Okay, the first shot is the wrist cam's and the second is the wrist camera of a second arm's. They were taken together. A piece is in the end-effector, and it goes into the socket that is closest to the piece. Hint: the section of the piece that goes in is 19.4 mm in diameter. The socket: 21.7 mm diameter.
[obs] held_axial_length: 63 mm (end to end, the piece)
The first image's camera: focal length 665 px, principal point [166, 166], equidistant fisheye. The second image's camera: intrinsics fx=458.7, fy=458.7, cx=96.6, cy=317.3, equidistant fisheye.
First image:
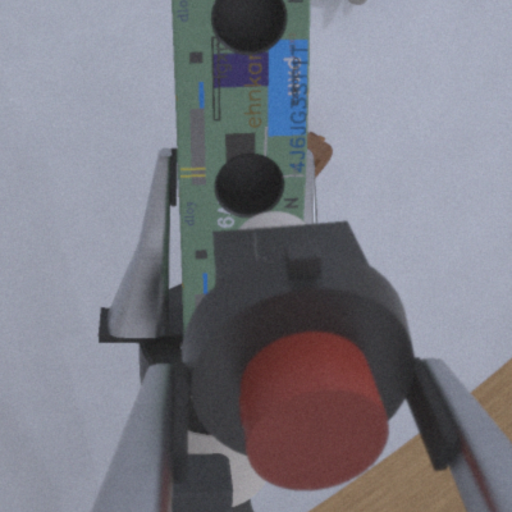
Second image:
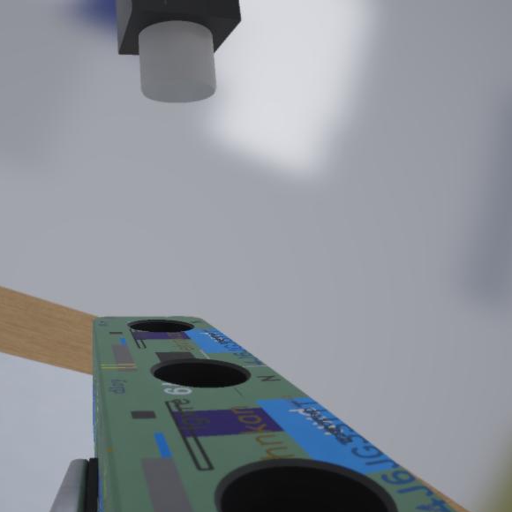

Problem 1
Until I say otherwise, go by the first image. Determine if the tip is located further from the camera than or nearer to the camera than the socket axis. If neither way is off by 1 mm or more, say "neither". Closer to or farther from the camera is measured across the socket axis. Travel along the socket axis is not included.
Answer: Nearer
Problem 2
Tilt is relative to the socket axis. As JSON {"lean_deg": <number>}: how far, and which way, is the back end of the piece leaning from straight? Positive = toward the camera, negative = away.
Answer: {"lean_deg": 2}
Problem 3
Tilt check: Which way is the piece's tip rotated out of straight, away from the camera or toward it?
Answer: The tip is rotated 2° away from the camera.
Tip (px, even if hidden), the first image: [272, 248]
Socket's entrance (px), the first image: [249, 186]
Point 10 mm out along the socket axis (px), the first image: [253, 199]
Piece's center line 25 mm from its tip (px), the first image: [287, 308]
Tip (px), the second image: [178, 92]
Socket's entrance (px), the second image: [200, 371]
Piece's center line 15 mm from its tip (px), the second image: [175, 41]
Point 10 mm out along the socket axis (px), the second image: [202, 329]
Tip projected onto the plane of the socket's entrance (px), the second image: [176, 355]
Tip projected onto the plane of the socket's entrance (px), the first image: [241, 144]
